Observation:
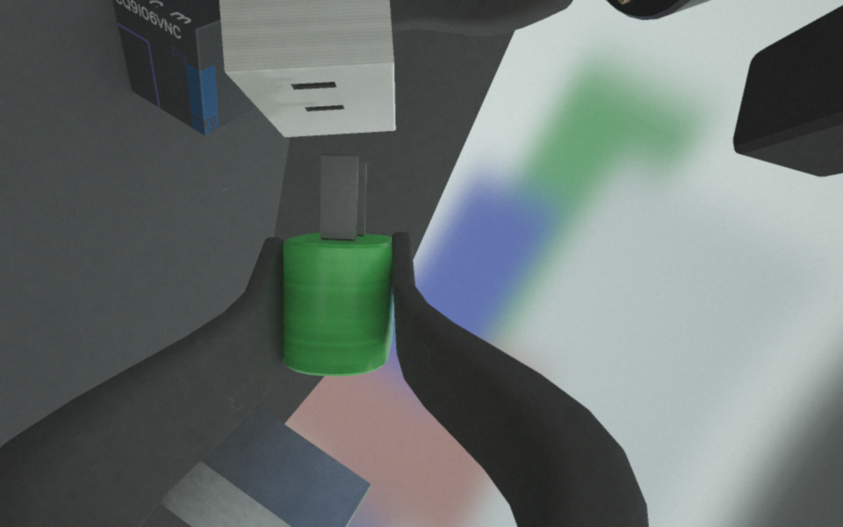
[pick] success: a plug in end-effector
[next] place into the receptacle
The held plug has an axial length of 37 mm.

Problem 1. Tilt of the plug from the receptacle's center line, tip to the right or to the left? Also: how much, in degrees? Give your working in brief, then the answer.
Tip at (345, 157)
30 mm back along its center line: (342, 314)
If it were straight, that would be at (357, 317)
The difference has a component of 14.4 px to the left
At about 5.28 px/mm, that's 14.4 / 5.28 = 2.7 mm
Its tail end leans asin(2.7 / 30) = 5° that way, so its tip points to the right
Answer: right, 5 degrees
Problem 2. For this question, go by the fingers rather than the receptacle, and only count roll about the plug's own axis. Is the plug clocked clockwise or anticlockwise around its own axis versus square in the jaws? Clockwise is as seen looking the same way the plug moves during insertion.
anticlockwise
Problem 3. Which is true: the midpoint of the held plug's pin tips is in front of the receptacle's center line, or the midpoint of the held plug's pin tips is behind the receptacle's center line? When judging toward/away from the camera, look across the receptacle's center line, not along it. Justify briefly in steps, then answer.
Tip at (345, 157), receptacle at (319, 97)
Gap along the axis ≈ 11.8 mm
Pushed straight in, it lands at (341, 94)
Its miss has a component of 2.7 px toward the viewer
Scale that way ≈ 1.81 px/mm
Offset = 2.7 / 1.81 = 1.5 mm
Answer: in front
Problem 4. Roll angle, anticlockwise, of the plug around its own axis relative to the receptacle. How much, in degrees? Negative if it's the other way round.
3
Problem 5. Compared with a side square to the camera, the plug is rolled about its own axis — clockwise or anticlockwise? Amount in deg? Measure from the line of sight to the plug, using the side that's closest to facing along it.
anticlockwise, 9 degrees
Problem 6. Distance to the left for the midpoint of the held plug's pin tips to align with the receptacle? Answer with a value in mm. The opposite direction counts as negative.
4.0
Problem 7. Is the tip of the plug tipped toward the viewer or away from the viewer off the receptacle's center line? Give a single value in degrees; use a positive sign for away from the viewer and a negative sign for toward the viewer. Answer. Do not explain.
-7
